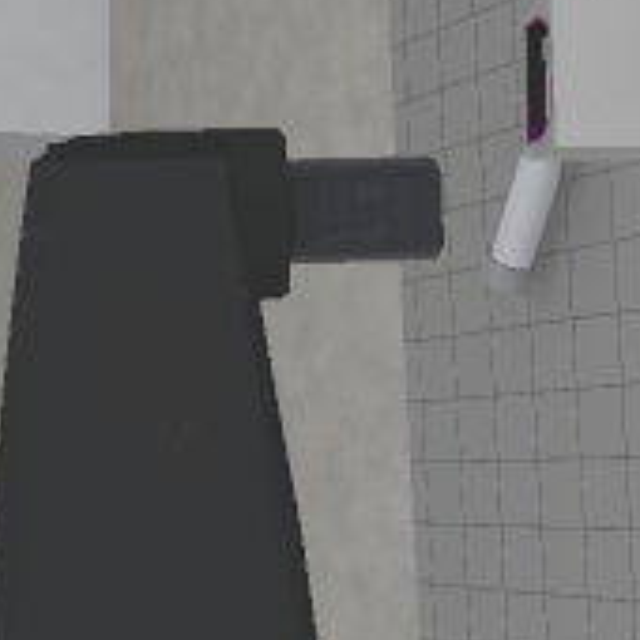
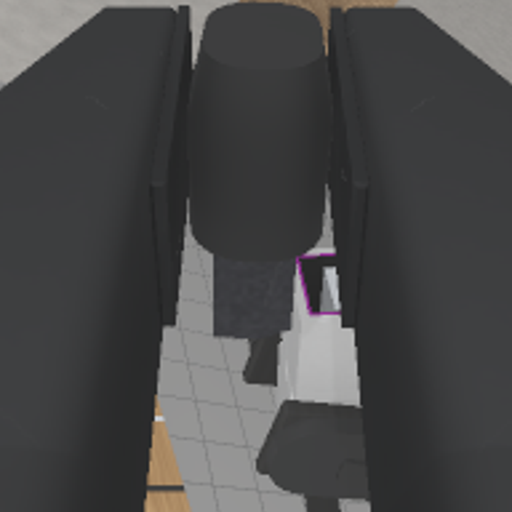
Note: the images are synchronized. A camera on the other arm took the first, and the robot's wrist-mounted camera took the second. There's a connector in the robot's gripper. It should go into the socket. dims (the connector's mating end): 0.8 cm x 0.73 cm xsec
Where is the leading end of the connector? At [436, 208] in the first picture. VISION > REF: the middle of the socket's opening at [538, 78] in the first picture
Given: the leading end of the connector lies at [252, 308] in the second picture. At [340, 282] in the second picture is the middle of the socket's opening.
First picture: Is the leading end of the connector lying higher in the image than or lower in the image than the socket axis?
Lower

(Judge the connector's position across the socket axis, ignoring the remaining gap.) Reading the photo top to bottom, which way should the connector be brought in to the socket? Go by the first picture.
Toward the top

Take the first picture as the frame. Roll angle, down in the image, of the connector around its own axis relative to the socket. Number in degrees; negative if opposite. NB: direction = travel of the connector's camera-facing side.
+7.6

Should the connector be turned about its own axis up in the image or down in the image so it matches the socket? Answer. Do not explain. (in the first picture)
Up

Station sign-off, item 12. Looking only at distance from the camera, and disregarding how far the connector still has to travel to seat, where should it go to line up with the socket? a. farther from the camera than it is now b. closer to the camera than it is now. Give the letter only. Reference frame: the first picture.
b

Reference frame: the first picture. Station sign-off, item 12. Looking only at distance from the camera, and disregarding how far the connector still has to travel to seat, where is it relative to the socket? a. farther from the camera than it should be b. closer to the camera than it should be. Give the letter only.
a
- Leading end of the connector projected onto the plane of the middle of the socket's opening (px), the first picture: [513, 207]
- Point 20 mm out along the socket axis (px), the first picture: [264, 81]
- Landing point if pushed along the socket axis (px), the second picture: [251, 352]
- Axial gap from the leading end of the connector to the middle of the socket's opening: 6.2 mm

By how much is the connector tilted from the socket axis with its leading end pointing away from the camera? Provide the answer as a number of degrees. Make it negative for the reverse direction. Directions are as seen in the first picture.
0.0

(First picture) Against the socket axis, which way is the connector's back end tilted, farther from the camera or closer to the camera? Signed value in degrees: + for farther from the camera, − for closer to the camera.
0.0
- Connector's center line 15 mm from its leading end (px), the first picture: [247, 213]
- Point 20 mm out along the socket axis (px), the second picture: [356, 133]
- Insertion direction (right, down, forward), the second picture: [-0.02, 0.83, 0.56]
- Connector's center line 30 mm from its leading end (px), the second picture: [263, 38]
